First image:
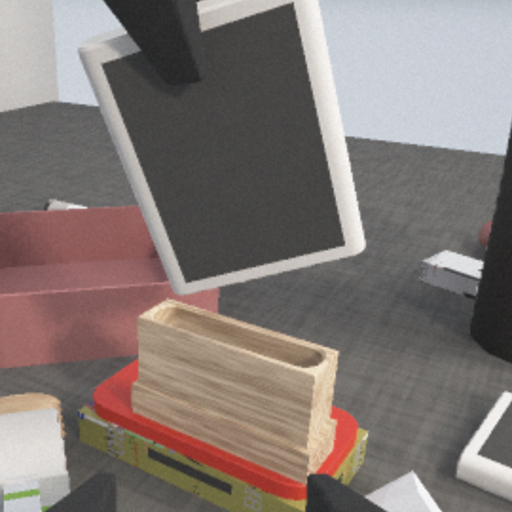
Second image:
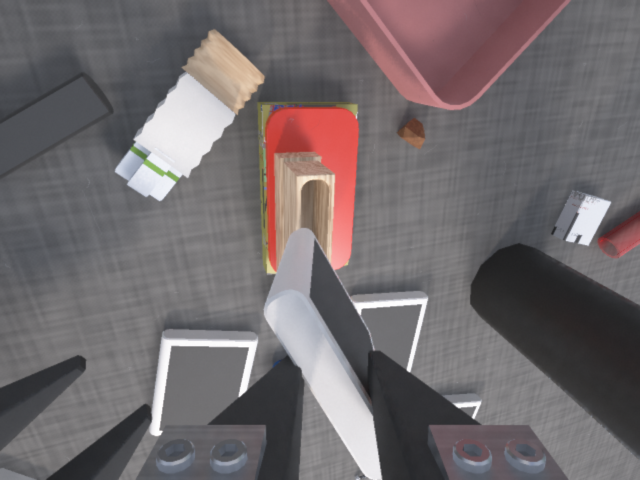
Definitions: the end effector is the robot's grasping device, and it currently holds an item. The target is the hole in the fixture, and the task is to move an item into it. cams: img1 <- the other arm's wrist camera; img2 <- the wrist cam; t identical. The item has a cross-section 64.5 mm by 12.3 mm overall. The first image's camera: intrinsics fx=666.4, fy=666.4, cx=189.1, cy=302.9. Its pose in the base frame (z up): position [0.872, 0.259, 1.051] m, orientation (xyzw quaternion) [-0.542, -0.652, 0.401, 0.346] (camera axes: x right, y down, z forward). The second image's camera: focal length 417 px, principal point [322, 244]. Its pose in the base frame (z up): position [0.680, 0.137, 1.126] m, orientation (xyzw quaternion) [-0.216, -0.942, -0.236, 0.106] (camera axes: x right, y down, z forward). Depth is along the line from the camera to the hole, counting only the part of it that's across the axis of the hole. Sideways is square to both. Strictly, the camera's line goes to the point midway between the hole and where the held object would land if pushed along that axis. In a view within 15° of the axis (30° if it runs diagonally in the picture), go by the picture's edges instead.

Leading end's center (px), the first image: [266, 267]
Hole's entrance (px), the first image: [233, 332]
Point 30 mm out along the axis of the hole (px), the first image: [237, 254]
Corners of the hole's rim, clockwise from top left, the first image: [146, 315], [169, 301], [329, 351], [311, 369]
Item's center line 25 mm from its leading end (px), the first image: [247, 201]
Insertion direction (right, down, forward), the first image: [-0.02, 0.90, 0.44]
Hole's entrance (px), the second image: [314, 243]
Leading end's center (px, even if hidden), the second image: [330, 288]
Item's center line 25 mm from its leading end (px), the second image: [331, 309]
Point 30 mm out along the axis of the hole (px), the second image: [333, 269]
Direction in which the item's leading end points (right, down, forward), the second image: [0.00, -0.23, 0.97]
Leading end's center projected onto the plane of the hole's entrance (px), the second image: [313, 262]
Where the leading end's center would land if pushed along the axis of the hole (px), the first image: [261, 342]
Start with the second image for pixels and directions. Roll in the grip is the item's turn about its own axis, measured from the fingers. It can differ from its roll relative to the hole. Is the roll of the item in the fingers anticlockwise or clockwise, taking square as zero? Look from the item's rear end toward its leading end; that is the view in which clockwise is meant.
Anticlockwise
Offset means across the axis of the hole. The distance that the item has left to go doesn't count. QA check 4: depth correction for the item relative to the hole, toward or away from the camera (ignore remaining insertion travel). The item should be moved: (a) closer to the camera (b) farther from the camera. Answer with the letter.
a
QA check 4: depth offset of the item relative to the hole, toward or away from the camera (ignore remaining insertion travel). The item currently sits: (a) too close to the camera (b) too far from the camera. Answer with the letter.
b
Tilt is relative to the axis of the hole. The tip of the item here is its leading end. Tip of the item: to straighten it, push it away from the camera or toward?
Toward
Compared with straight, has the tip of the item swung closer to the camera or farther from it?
farther
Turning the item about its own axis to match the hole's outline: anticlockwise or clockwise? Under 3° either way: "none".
Clockwise
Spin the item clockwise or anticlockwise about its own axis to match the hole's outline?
Clockwise
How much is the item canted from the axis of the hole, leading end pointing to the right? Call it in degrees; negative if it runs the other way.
9
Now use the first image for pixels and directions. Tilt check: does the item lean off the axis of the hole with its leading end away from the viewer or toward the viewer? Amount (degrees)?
Away, 11°
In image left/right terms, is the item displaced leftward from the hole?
No
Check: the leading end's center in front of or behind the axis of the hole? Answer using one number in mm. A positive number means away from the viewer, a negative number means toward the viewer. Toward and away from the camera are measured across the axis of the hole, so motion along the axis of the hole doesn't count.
-5.5
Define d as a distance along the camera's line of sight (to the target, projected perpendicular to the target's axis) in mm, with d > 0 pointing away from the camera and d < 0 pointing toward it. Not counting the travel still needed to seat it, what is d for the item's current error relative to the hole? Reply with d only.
-5.5
